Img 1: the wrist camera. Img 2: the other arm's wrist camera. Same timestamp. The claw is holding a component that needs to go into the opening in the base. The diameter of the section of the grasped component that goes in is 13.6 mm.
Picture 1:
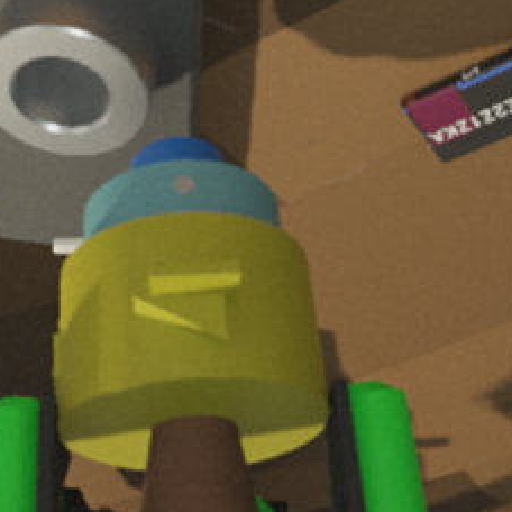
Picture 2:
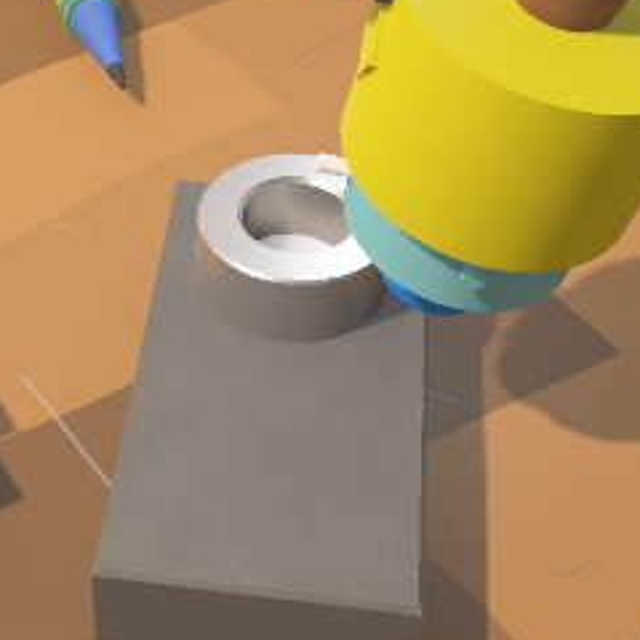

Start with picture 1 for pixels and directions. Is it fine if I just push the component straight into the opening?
No. Swing the component's rear end 10° left and 3° toward the camera, pivoting on its tip. Shift the component 18 mm left and 7 mm toward the camera. Then push it straight in.
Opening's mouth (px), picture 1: (60, 96)
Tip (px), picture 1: (177, 164)
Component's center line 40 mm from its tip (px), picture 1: (193, 422)
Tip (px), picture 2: (433, 273)
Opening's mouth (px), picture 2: (297, 213)
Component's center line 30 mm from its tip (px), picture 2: (522, 83)
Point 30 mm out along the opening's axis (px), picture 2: (317, 5)
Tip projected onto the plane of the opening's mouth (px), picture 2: (431, 282)
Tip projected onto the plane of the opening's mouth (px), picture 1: (179, 157)
